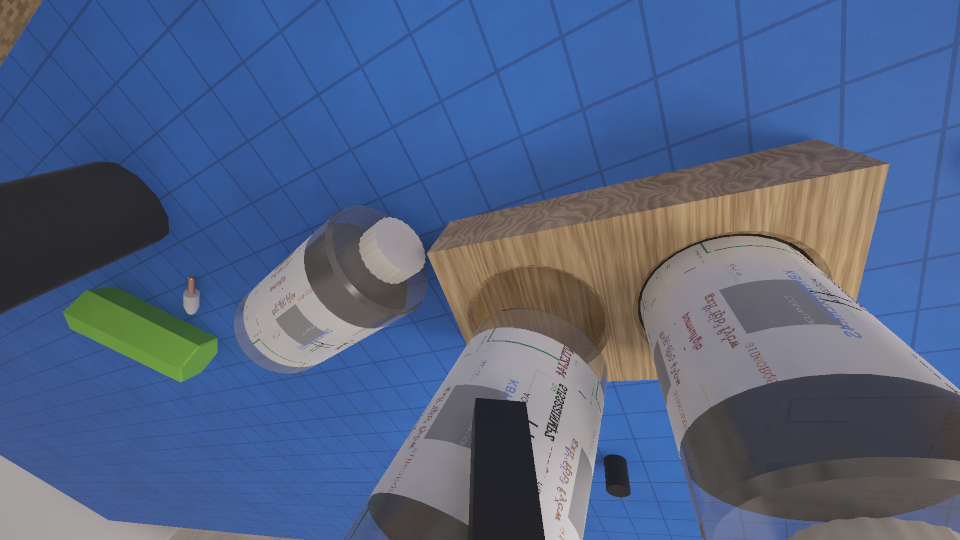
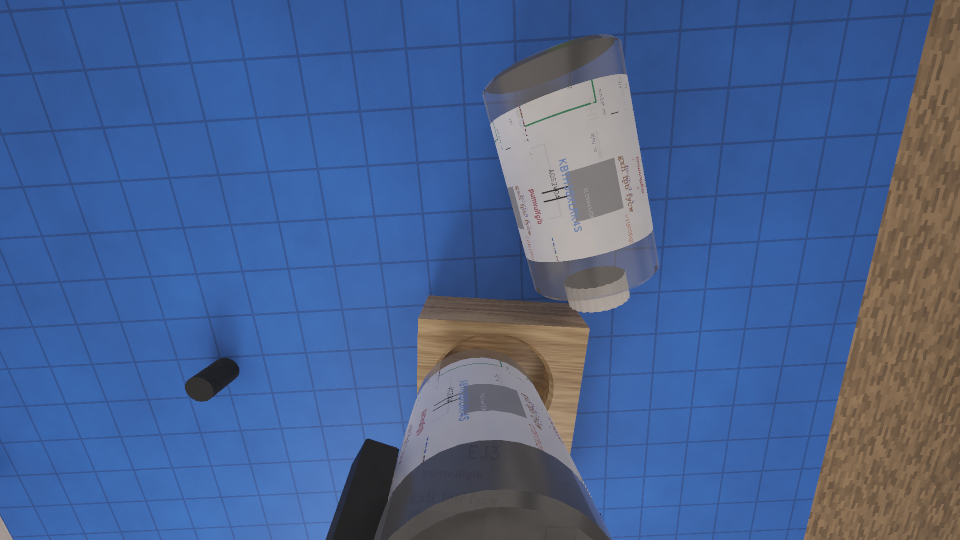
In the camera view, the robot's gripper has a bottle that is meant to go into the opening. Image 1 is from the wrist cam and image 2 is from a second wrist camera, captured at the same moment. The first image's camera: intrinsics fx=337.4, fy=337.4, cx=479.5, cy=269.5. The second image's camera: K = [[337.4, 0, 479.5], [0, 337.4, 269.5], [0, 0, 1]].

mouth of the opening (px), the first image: (535, 325)
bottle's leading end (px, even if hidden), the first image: (537, 359)
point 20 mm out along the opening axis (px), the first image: (531, 357)
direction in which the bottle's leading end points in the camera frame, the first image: [0.40, -0.51, 0.76]
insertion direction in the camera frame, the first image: [0.22, -0.52, 0.82]
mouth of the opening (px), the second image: (491, 390)
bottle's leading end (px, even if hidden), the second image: (477, 407)
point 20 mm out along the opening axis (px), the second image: (493, 416)
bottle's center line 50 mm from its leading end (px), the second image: (483, 479)
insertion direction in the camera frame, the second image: [0.00, -0.25, 0.97]
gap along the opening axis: 13.7 mm
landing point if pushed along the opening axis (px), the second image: (477, 390)
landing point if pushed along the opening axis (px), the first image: (539, 337)
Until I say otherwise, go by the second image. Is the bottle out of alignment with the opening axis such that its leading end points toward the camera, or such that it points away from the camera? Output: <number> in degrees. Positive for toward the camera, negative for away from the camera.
-11
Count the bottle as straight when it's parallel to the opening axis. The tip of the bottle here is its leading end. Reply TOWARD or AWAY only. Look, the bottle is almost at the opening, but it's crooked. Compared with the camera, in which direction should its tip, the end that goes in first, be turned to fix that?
TOWARD
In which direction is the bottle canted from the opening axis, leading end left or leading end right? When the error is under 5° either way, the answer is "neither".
neither
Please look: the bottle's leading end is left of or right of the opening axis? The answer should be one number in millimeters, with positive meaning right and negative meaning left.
-7.4
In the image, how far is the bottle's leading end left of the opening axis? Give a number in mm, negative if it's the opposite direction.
7.4
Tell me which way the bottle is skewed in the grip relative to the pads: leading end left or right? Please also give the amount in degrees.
right, 8°
